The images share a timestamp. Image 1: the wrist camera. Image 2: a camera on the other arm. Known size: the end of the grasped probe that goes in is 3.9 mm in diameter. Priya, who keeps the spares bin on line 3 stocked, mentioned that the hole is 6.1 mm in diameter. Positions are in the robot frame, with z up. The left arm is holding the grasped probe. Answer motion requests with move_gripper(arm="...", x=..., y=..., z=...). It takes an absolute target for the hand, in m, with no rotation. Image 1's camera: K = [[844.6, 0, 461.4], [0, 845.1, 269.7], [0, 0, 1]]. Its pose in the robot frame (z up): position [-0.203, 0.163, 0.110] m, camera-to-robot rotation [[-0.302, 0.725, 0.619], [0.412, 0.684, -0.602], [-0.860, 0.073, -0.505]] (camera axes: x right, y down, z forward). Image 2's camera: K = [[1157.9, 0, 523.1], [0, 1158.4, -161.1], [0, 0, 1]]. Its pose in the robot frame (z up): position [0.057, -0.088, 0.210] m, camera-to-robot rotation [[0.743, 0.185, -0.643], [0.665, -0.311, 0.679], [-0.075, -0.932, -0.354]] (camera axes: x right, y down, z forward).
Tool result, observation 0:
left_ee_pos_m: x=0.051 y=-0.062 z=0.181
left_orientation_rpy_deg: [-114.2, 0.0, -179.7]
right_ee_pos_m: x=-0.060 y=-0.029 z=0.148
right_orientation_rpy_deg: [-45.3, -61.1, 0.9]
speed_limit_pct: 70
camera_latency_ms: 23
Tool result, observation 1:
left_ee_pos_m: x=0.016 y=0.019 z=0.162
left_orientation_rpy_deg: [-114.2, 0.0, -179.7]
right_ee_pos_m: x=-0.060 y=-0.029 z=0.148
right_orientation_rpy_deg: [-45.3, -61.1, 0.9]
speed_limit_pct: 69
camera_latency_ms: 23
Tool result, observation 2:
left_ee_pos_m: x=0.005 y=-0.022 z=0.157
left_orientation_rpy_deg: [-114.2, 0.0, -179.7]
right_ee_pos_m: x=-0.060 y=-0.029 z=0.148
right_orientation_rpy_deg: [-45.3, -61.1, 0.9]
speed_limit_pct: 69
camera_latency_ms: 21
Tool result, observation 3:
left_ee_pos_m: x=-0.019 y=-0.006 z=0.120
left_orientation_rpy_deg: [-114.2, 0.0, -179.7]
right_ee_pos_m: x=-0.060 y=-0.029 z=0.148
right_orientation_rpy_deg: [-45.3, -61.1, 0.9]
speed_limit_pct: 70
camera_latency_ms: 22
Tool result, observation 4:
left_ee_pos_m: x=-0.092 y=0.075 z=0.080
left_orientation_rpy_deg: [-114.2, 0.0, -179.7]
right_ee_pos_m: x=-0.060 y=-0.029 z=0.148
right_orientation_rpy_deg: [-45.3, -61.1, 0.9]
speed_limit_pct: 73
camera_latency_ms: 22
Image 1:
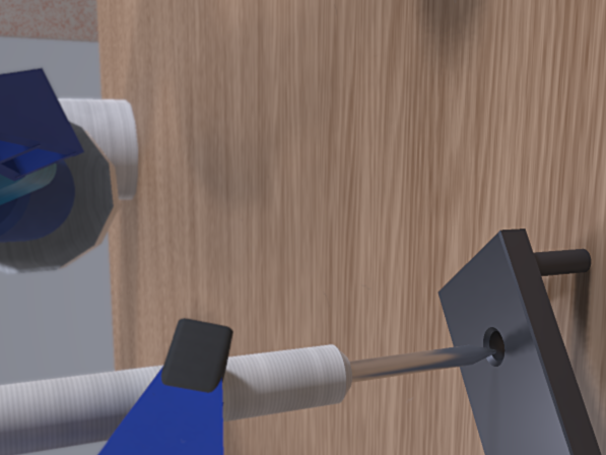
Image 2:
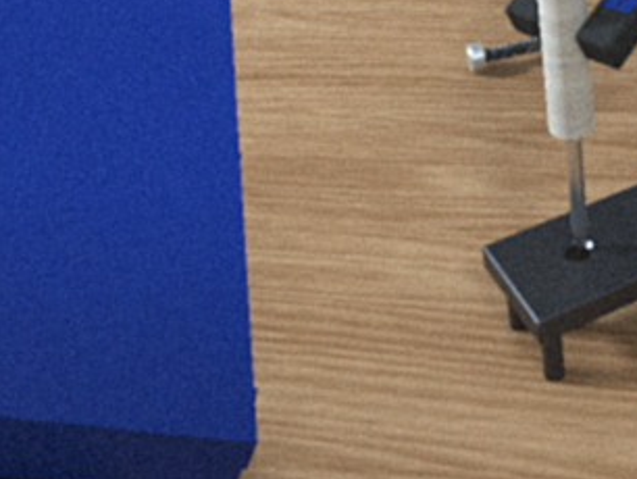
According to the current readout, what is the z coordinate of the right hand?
0.148
